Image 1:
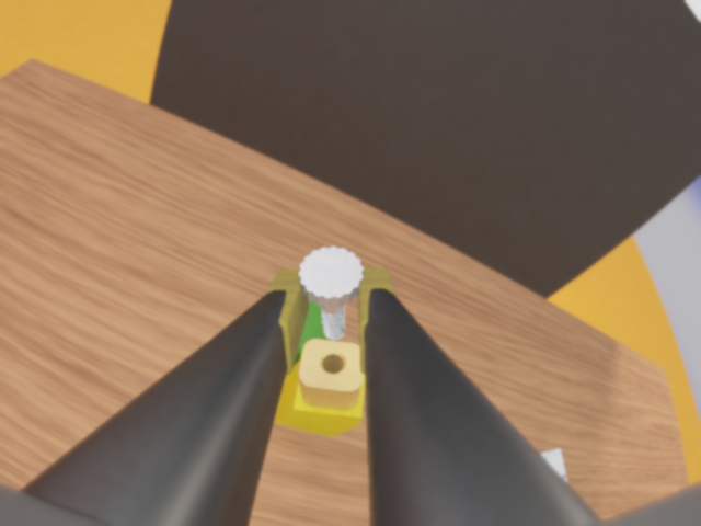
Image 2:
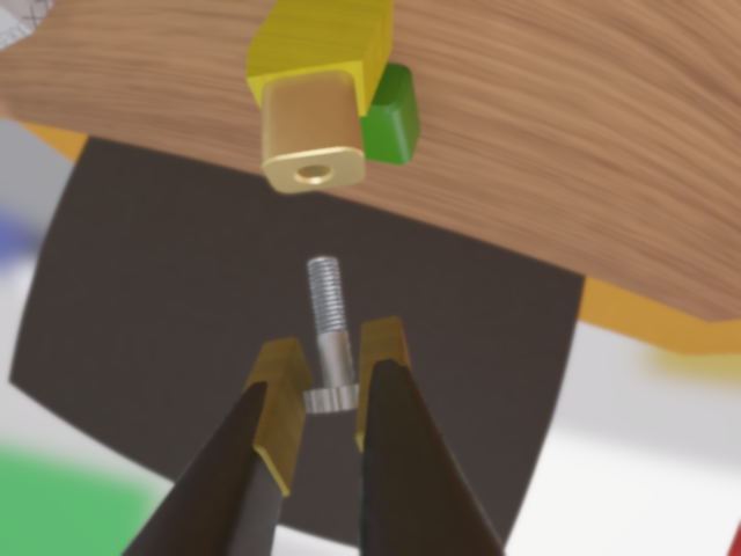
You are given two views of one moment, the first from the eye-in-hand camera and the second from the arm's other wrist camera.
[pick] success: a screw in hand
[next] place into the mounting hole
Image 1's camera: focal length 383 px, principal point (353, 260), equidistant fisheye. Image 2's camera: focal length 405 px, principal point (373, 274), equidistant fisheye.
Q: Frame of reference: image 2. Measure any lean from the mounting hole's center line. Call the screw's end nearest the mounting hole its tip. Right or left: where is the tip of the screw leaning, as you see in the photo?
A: left
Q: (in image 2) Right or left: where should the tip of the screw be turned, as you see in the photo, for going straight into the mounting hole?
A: right
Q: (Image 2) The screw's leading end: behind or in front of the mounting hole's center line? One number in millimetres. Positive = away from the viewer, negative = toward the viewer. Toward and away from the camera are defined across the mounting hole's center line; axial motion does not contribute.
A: 1.0
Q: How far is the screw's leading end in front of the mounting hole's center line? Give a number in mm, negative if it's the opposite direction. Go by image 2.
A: -1.0
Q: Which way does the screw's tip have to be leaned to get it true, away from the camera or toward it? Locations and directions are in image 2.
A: Toward
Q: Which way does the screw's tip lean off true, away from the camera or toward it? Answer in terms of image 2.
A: Away
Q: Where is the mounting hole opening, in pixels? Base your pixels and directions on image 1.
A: (333, 362)
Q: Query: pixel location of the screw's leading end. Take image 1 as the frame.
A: (334, 331)
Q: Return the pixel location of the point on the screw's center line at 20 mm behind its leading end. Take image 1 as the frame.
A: (332, 303)
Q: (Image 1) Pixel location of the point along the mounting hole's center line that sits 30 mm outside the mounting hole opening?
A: (334, 326)
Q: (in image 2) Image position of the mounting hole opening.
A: (314, 174)
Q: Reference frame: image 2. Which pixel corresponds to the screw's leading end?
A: (322, 261)
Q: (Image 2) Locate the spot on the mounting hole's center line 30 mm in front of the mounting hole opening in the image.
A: (323, 280)
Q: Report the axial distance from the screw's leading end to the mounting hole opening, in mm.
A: 24.8
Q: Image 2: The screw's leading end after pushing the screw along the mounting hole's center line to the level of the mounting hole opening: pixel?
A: (315, 176)
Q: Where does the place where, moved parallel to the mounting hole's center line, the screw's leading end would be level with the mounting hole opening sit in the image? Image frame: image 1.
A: (333, 360)
